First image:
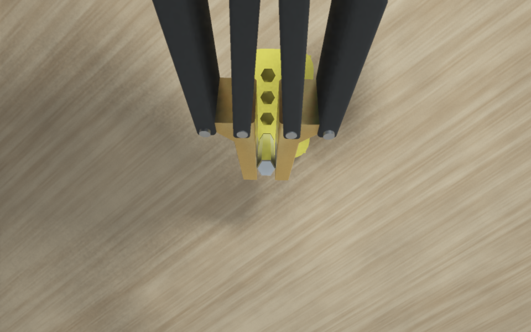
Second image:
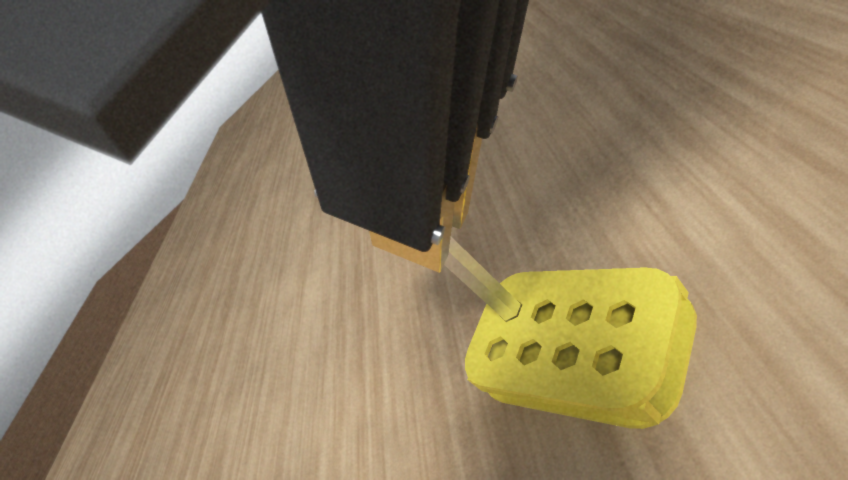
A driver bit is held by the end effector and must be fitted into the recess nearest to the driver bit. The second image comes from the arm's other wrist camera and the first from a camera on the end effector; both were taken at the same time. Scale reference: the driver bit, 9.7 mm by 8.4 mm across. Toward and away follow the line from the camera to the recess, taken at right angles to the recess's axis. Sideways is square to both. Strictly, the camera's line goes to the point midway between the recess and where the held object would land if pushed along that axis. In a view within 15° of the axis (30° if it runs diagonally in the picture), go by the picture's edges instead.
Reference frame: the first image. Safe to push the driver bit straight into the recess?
Yes. It's lined up and straight, so slide it straight in.
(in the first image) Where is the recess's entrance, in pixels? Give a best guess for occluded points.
(266, 139)
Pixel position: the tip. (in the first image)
(266, 139)
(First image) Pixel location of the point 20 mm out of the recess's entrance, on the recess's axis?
(266, 145)
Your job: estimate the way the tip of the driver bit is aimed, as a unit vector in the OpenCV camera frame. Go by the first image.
[0.01, -0.29, 0.96]
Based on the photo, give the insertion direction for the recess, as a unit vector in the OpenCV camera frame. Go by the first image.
[0.01, -0.29, 0.96]
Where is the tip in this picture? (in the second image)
(510, 310)
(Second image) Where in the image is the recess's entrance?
(510, 310)
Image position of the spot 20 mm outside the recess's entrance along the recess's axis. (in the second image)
(479, 280)
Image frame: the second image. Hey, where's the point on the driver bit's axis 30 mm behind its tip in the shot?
(462, 264)
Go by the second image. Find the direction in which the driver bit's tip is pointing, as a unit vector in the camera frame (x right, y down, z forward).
[0.64, 0.59, 0.49]
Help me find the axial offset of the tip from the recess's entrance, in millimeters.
0.2 mm
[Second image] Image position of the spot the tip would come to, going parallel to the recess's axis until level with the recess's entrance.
(510, 310)
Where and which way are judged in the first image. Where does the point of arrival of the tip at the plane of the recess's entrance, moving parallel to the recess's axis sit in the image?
(266, 139)
